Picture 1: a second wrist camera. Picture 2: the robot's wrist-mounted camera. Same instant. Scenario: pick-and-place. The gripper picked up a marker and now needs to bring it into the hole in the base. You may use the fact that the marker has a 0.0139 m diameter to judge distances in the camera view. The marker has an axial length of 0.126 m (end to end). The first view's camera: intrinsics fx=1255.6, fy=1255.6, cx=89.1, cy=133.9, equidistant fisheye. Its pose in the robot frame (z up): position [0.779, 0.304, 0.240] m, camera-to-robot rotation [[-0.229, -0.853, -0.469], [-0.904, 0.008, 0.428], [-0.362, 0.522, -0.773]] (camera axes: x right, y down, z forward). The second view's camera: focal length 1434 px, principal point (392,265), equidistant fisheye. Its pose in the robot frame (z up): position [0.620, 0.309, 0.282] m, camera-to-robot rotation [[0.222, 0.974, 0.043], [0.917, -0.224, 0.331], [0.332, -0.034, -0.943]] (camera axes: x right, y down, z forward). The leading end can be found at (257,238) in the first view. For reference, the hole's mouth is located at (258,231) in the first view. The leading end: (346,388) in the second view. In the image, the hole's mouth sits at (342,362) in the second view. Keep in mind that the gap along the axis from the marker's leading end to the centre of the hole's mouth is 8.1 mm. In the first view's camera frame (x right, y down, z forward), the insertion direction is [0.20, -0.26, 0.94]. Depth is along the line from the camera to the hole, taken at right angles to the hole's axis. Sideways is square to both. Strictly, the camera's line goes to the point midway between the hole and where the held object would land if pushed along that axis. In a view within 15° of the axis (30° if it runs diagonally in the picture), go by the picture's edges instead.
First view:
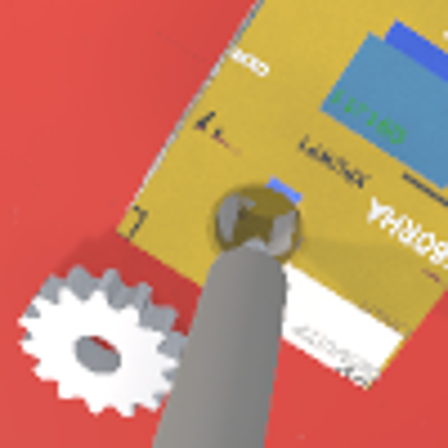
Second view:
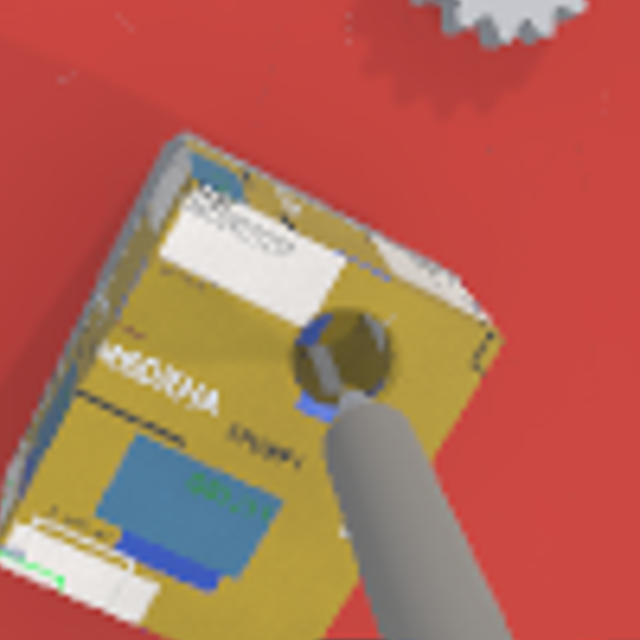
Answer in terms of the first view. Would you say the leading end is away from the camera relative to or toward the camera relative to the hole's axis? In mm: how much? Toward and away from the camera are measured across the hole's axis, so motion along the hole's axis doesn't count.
Toward, 1.6 mm

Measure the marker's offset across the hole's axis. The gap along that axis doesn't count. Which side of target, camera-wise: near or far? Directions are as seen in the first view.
Near.

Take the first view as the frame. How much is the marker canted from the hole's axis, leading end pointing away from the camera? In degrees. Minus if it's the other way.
0

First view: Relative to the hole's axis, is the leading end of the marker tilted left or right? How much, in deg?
0°
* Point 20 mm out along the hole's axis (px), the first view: (249,269)
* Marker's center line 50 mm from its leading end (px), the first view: (231,351)
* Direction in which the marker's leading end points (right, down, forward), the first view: [0.20, -0.26, 0.94]
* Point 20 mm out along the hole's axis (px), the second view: (360,406)
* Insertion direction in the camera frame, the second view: [-0.17, -0.27, 0.95]
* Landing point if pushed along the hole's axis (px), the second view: (339,371)
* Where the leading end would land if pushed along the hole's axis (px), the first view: (261,223)

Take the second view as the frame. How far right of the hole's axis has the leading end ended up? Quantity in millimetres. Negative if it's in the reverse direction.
-1.0
